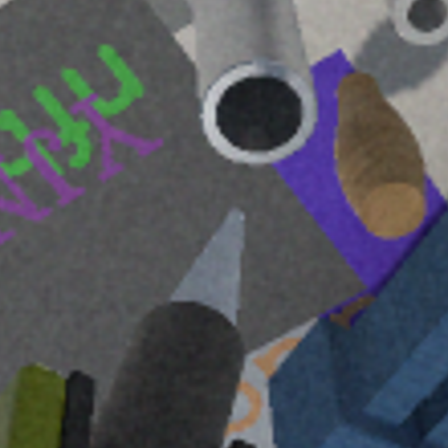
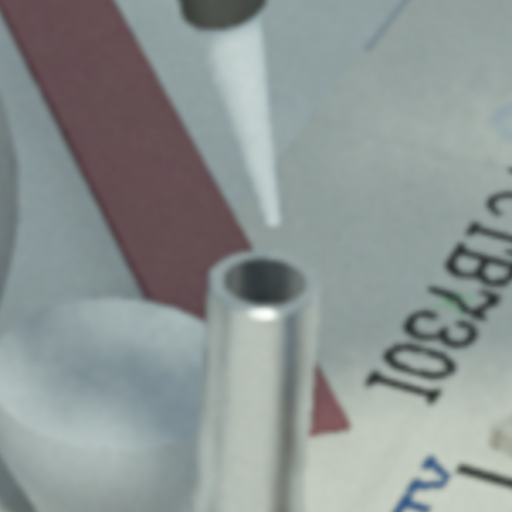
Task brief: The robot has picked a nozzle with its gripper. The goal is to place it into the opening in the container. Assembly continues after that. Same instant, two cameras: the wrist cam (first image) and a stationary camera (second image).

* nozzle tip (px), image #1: (236, 215)
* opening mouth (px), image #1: (259, 114)
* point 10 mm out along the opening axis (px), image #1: (264, 149)
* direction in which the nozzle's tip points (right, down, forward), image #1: [0.16, -0.30, 0.94]
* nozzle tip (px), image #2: (273, 222)
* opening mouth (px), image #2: (264, 281)
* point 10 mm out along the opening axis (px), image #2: (268, 226)
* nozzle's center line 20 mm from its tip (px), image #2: (246, 105)
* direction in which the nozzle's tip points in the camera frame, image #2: [0.16, 0.82, 0.55]
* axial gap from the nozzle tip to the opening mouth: 15.9 mm
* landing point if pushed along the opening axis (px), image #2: (266, 311)
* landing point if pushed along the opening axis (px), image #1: (230, 155)
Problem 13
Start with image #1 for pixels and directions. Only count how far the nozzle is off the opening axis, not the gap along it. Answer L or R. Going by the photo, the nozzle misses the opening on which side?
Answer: L
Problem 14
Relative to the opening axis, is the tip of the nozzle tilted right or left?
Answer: right
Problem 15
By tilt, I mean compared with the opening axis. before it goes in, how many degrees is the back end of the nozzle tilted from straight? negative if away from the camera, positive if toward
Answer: +10°
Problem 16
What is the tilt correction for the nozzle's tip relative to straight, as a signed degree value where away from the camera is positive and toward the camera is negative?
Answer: -10°
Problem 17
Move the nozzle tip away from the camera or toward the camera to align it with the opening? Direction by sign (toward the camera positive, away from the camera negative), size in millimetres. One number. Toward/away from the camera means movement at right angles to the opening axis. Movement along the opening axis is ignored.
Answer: 6.1
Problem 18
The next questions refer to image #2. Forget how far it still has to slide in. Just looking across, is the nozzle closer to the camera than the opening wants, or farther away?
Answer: closer
